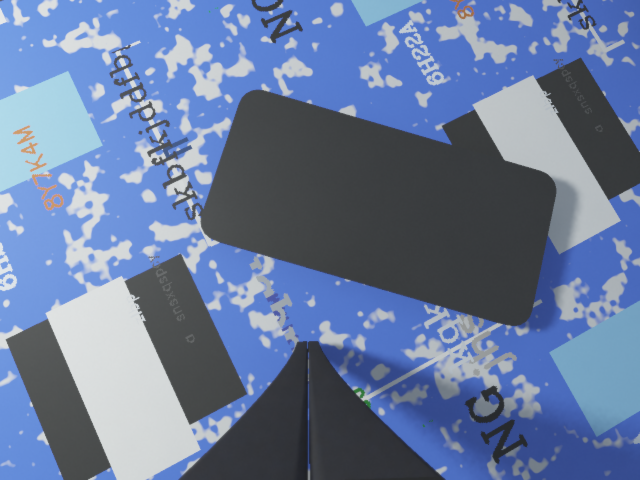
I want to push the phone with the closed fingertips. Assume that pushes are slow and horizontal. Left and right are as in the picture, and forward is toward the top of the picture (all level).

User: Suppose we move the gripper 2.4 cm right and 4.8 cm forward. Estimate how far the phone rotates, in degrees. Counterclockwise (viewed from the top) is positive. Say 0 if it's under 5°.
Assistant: 0

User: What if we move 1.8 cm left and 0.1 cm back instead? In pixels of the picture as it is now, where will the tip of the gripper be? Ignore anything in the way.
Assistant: (267, 348)
